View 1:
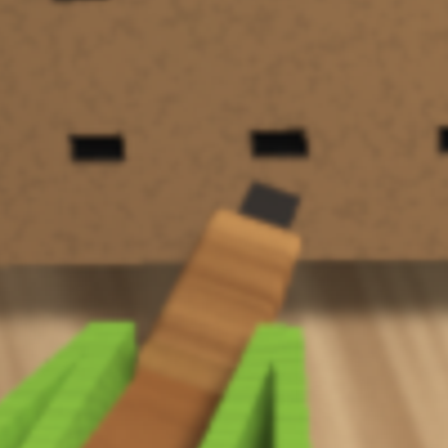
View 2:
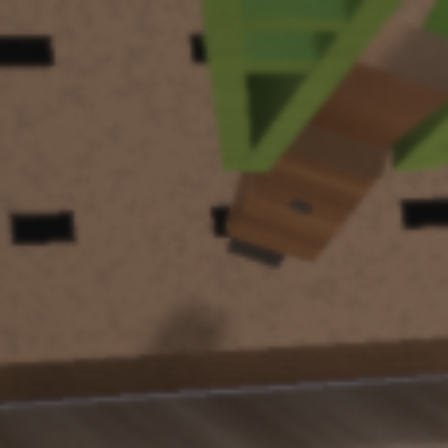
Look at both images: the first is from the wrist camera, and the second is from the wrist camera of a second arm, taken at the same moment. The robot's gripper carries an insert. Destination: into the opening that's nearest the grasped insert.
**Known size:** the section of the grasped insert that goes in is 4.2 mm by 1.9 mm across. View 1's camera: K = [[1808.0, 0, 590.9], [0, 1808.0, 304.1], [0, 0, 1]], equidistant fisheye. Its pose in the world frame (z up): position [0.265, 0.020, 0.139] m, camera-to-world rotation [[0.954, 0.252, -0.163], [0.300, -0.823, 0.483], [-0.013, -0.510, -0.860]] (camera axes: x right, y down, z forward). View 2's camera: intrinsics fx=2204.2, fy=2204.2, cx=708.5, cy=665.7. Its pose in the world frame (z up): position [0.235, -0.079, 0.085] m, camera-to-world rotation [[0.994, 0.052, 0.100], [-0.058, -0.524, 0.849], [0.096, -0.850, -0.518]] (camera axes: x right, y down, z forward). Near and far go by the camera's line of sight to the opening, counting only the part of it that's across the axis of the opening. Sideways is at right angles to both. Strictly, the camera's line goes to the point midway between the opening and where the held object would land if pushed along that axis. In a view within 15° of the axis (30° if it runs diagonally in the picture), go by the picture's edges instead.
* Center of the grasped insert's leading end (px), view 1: (274, 198)
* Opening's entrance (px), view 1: (278, 143)
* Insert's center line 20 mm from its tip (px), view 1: (228, 299)
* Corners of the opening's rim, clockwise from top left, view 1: (250, 131), (305, 130), (306, 155), (253, 156)
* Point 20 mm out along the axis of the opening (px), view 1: (234, 235)
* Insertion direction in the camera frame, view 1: [0.00, -0.41, 0.91]
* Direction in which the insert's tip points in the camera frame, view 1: [0.00, -0.41, 0.91]
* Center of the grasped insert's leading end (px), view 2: (254, 249)
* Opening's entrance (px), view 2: (242, 220)
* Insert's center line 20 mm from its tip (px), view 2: (298, 181)
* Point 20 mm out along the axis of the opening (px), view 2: (284, 150)
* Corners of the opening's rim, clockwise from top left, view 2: (212, 208), (268, 206), (272, 232), (215, 235)
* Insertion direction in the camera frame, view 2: [-0.35, 0.06, 0.93]
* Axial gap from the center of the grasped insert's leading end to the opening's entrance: 3.8 mm
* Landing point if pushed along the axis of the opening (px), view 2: (247, 261)
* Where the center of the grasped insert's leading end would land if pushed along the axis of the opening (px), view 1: (281, 181)
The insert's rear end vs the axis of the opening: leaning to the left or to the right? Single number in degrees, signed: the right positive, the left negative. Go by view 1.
0
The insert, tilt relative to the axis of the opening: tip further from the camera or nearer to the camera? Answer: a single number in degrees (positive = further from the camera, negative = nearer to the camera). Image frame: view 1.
0
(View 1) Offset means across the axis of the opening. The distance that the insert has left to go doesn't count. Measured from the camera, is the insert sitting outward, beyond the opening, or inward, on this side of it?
Outward
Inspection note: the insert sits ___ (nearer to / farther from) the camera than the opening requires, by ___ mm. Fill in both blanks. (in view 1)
Farther from, 2.9 mm
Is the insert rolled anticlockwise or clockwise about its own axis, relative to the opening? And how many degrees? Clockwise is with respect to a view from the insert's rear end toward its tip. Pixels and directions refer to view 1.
21° clockwise
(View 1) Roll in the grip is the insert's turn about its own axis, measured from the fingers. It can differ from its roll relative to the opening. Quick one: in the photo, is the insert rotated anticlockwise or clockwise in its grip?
It's rotated clockwise in its grip.
